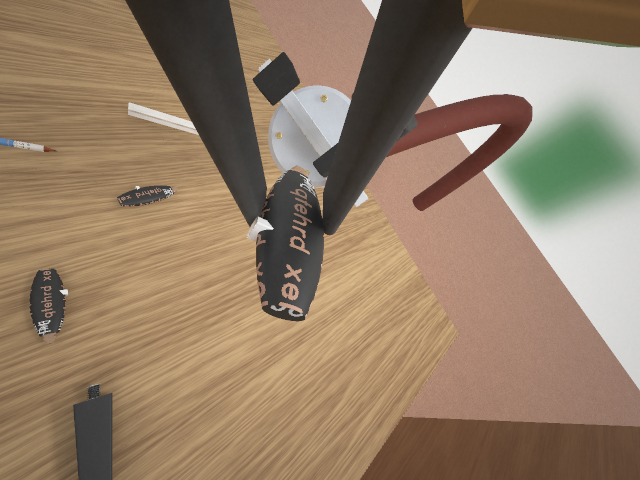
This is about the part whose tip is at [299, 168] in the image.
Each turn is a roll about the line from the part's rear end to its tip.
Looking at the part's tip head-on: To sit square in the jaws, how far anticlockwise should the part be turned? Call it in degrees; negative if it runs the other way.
-27.1
